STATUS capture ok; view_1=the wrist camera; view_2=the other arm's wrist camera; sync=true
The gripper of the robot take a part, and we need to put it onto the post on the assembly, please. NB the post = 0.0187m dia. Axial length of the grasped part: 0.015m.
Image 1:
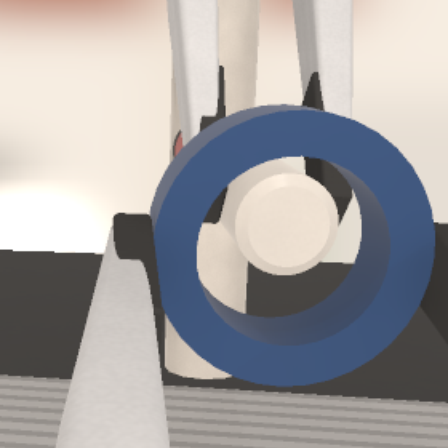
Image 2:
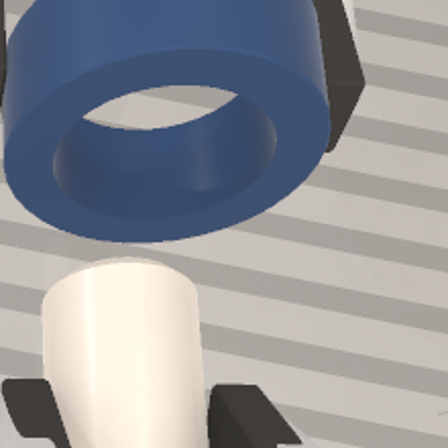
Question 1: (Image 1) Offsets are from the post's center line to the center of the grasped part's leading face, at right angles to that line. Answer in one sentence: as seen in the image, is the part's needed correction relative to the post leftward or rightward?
Its needed correction is rightward.

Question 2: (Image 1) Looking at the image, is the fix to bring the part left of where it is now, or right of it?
The fix is to bring it right.

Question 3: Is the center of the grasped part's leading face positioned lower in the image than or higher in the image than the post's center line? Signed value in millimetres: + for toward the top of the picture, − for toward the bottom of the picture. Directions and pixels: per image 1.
2

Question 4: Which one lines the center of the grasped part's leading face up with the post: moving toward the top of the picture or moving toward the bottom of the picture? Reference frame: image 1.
down

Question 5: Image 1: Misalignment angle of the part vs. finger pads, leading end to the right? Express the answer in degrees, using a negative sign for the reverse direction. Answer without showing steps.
0.0
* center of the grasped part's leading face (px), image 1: [274, 233]
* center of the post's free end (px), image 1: [288, 227]
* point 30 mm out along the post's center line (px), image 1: [328, 264]
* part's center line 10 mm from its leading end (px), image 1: [286, 246]
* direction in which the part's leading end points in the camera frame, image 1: [0.01, -0.26, 0.96]
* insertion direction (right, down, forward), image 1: [0.01, -0.26, 0.96]
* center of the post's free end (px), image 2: [117, 288]
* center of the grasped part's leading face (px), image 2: [162, 158]
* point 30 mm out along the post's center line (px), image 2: [107, 89]
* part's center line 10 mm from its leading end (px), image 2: [157, 93]
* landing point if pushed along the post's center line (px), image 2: [170, 282]
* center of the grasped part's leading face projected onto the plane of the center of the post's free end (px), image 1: [255, 214]
